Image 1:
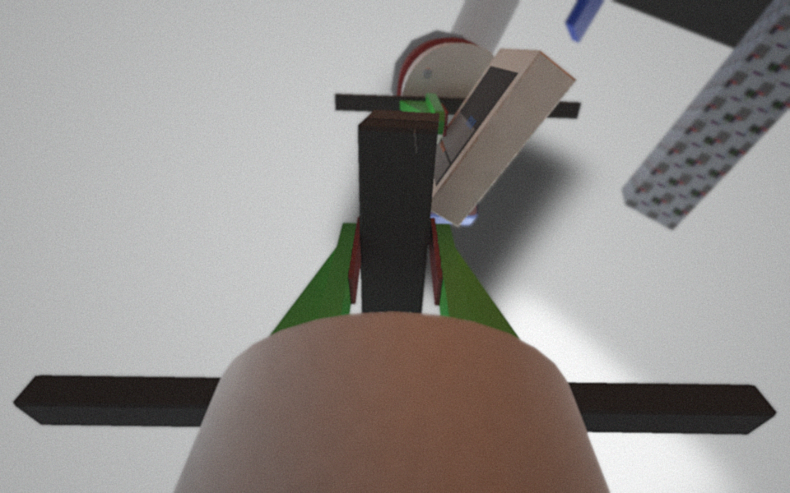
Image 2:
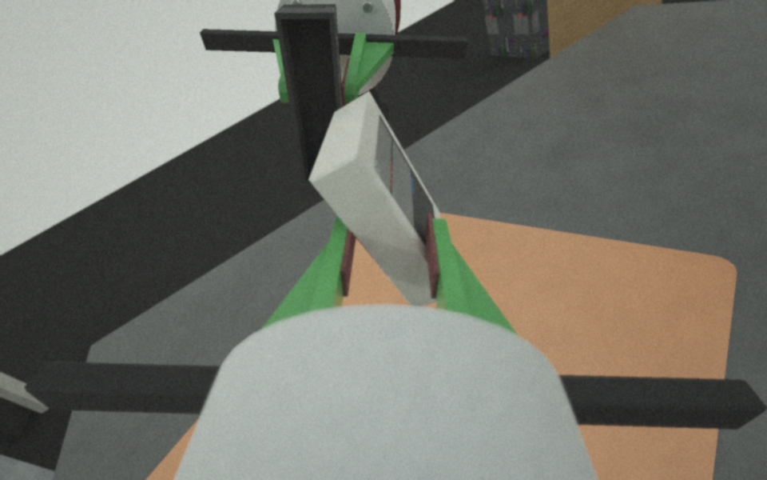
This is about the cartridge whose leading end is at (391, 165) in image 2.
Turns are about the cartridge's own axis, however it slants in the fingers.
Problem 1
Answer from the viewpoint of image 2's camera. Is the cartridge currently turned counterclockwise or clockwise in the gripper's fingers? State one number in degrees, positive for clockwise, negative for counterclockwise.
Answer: -30
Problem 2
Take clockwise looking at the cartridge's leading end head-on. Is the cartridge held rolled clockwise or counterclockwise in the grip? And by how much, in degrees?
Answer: 30° clockwise
